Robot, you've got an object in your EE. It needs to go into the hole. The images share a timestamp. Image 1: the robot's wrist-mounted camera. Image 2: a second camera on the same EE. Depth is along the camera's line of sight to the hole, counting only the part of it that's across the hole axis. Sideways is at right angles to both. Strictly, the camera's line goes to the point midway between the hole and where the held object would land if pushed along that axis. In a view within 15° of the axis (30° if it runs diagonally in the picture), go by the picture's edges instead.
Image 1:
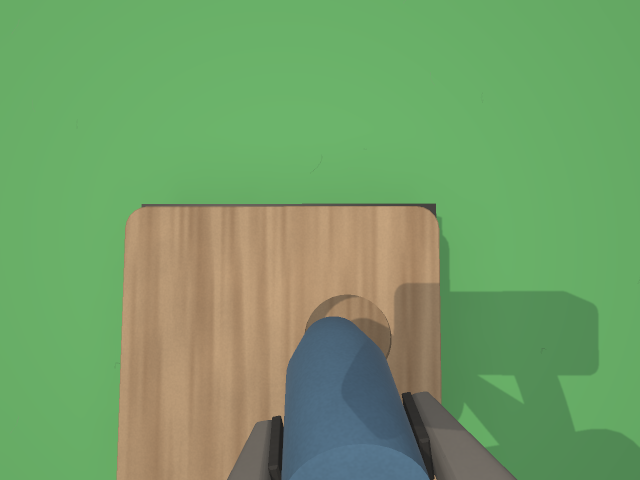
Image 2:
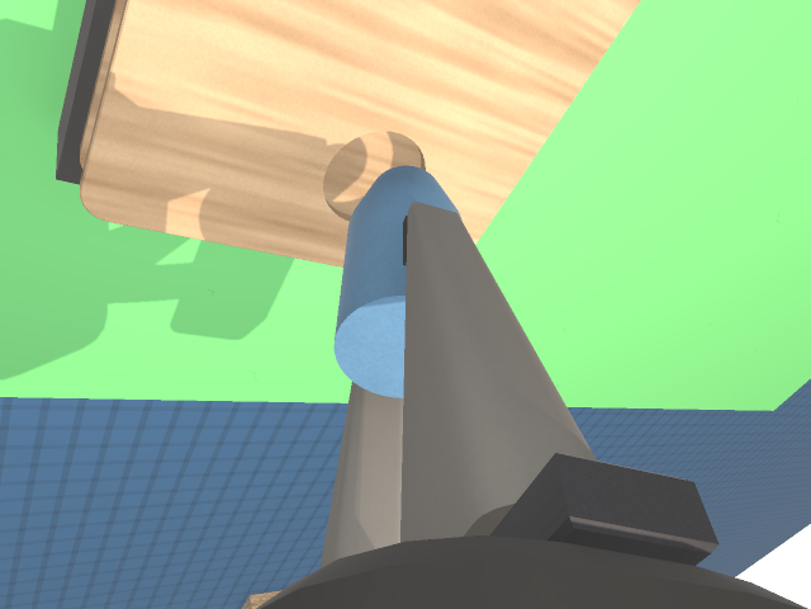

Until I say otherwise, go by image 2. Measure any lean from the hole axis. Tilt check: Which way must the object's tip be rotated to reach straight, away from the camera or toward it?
The tip must be rotated 13° toward the camera.

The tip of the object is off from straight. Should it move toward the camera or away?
toward

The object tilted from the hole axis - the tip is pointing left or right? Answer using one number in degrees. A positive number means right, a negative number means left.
16

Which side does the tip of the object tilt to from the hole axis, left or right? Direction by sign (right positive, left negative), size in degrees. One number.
16

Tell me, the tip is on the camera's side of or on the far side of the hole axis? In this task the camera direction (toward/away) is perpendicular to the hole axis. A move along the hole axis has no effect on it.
camera's side

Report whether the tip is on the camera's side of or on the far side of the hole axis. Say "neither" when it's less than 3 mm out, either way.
neither
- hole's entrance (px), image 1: (347, 338)
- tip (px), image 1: (332, 344)
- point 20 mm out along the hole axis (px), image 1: (349, 349)
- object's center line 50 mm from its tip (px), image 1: (352, 472)
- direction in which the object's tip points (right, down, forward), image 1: [-0.03, -0.28, 0.96]
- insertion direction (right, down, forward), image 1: [0.06, 0.06, 1.00]
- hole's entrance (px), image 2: (375, 180)
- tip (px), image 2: (405, 198)
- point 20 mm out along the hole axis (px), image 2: (398, 220)
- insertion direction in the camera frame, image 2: [-0.34, -0.68, 0.66]
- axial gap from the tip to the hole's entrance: 16.4 mm
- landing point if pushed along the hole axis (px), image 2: (386, 165)
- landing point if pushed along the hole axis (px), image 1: (333, 335)
